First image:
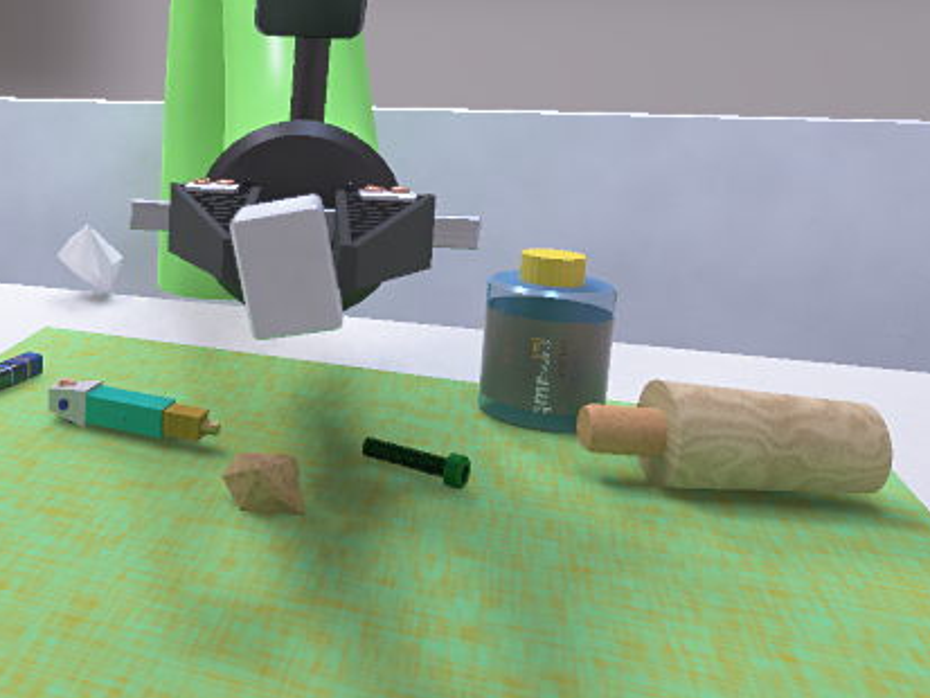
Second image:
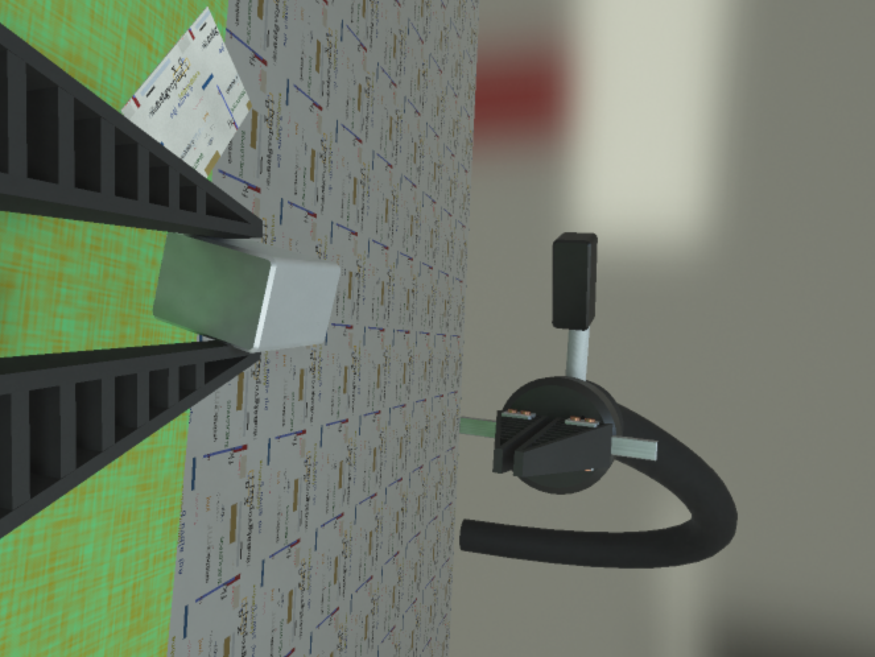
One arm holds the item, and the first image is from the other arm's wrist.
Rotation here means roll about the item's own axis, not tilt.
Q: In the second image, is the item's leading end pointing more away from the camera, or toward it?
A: Away
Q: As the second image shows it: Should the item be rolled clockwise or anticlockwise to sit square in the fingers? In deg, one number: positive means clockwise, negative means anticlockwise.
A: -13.6
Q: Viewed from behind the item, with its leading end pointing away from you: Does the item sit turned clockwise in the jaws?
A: Yes
